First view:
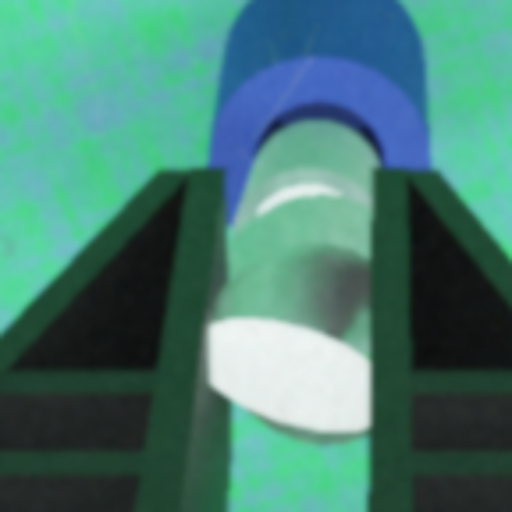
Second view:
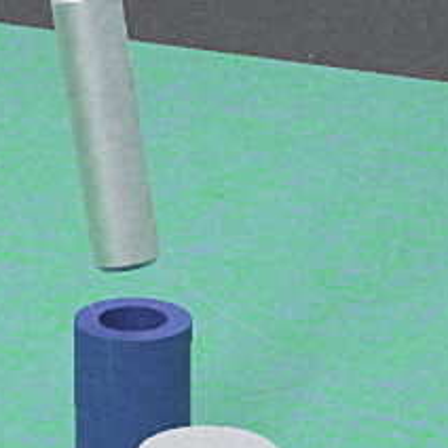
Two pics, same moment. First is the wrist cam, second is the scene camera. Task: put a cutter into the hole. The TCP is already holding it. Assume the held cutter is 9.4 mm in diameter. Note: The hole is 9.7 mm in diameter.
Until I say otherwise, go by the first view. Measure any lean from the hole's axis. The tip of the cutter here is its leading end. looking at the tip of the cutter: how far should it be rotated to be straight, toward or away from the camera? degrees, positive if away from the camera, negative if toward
-13°
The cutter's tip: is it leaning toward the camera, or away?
away
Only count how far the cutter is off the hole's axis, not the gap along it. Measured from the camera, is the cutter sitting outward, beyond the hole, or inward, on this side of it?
Inward
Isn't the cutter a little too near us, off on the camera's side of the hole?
Yes
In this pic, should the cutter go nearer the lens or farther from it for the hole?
Farther
